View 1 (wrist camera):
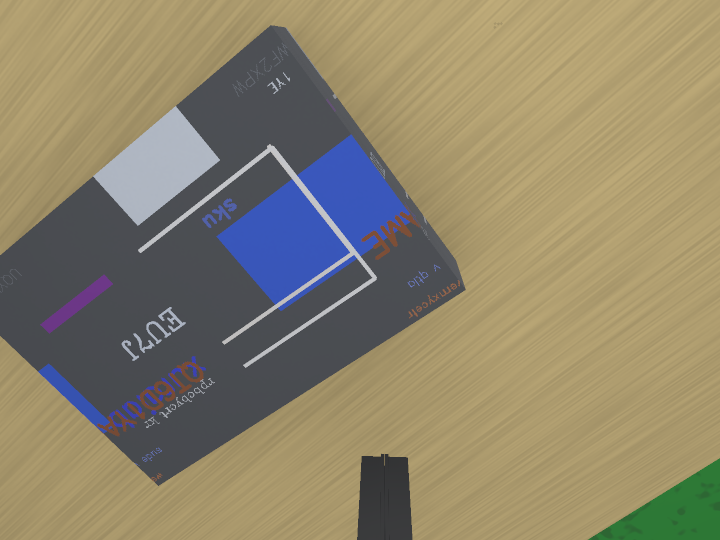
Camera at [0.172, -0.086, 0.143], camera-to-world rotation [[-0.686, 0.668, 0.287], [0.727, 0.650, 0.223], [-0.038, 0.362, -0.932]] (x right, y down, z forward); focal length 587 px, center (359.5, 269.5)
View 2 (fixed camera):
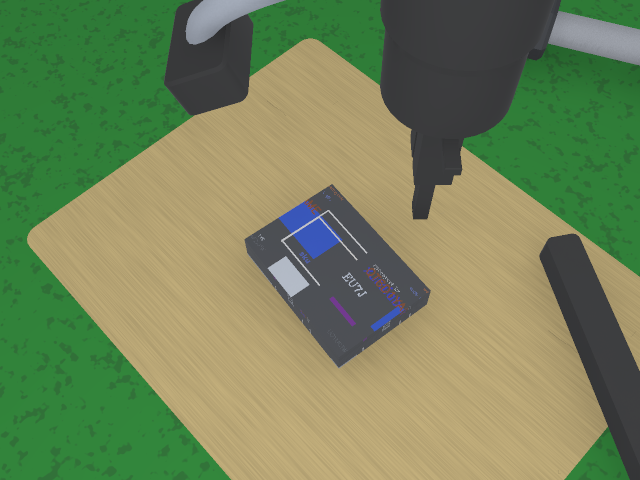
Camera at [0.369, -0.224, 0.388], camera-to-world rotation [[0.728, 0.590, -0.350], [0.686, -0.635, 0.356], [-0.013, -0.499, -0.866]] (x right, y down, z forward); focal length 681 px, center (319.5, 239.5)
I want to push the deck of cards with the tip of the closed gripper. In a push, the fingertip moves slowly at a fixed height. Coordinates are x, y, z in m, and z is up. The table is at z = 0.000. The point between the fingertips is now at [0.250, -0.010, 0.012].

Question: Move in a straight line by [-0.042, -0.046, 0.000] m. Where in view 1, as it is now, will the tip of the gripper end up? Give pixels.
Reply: [367, 252]

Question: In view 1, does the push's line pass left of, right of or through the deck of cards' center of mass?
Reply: Right of it

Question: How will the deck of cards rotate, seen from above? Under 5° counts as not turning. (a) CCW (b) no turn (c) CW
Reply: a
